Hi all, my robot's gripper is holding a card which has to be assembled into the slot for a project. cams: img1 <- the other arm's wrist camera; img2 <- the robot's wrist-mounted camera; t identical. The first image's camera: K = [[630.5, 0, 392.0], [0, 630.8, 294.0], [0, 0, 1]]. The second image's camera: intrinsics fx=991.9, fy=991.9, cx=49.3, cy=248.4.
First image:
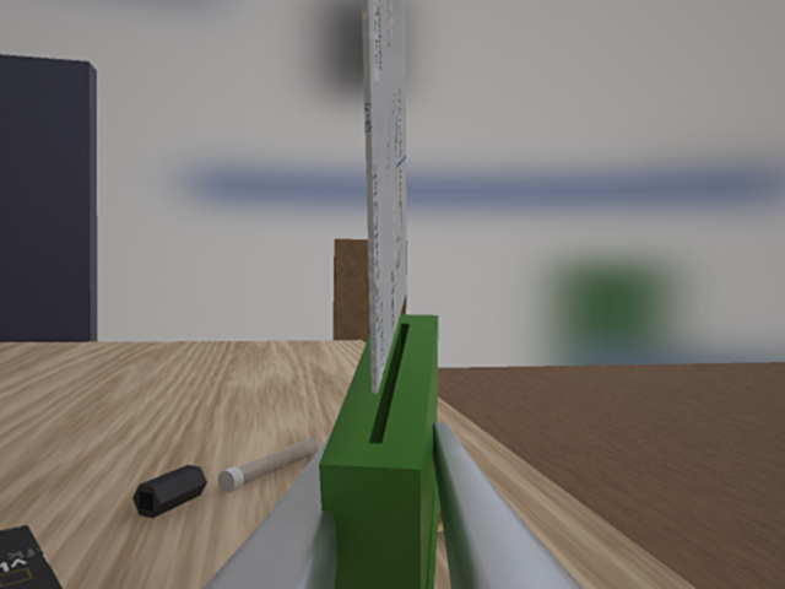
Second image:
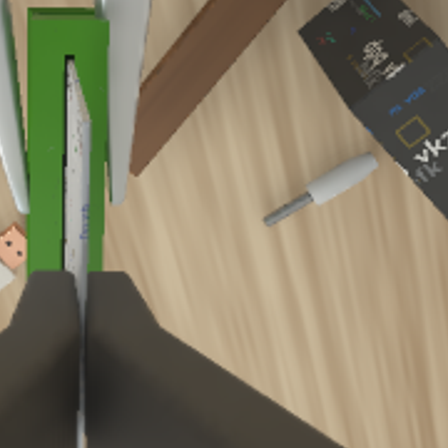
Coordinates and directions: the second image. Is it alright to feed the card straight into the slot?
Yes. It's lined up and straight, so push it straight in.
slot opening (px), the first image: (393, 371)
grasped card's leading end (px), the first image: (392, 332)
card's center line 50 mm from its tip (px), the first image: (389, 63)
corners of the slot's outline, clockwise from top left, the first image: (401, 323), (409, 323), (382, 443), (368, 442)
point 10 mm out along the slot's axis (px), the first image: (392, 324)
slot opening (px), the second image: (67, 190)
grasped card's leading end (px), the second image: (68, 199)
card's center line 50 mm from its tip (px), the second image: (74, 269)
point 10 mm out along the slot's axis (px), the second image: (68, 200)
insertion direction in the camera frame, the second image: [0.00, -0.26, 0.97]
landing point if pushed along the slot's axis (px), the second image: (67, 190)
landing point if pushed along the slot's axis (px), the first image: (393, 371)

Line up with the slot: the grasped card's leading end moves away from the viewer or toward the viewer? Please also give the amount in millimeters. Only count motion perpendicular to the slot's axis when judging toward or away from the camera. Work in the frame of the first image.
0.0 mm
